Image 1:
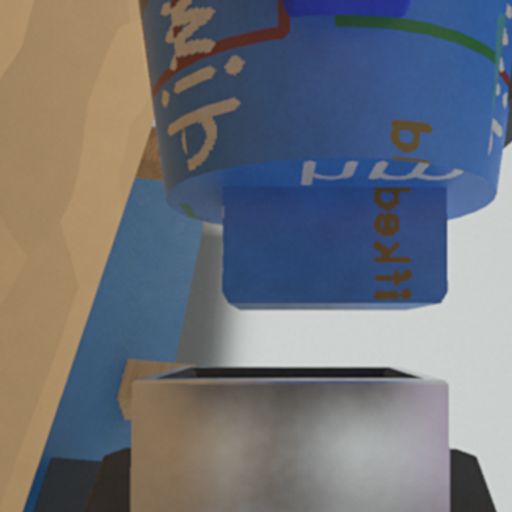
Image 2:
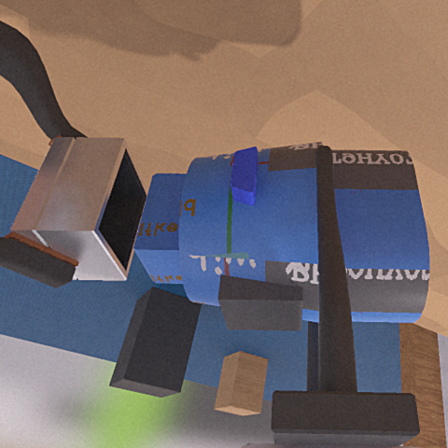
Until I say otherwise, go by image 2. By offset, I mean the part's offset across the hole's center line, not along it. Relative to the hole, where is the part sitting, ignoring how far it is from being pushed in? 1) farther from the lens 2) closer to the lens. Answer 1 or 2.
2

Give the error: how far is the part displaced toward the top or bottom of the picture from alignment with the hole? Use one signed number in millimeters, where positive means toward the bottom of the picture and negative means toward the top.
+6 mm

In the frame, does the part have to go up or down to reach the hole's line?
It has to go up in the frame.

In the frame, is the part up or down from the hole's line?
It's down from the line in the frame.
